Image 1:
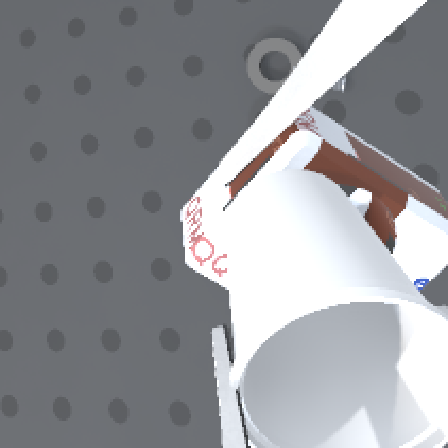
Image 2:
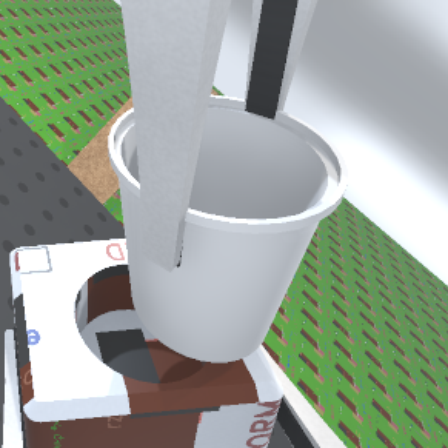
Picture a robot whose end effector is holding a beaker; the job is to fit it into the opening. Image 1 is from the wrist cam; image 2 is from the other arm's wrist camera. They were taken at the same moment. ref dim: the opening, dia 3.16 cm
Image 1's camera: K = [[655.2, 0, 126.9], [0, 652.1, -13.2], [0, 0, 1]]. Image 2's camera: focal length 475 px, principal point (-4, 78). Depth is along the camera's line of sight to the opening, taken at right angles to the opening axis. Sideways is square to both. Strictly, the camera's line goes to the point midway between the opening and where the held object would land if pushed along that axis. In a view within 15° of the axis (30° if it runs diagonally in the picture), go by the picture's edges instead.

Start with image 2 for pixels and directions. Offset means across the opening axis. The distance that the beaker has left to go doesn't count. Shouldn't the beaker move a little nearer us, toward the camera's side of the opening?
Yes
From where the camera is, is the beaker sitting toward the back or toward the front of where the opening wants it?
back
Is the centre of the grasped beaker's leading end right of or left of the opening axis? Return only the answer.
right
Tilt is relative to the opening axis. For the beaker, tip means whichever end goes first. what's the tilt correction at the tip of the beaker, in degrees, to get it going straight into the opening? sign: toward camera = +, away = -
+2°
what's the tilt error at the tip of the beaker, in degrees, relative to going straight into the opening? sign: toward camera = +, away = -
-2°
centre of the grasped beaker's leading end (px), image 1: (288, 223)
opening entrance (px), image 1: (329, 240)
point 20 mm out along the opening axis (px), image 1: (354, 305)
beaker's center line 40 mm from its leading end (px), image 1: (345, 375)
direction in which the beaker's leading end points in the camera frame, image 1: [-0.01, -0.31, 0.95]
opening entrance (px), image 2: (142, 316)
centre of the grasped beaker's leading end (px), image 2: (196, 300)
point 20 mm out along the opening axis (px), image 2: (147, 252)
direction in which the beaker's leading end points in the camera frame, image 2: [0.10, 0.89, 0.45]
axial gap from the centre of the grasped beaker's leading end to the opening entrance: 3 mm
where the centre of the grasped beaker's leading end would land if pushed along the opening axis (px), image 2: (195, 310)
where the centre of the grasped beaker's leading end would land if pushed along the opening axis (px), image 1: (286, 215)
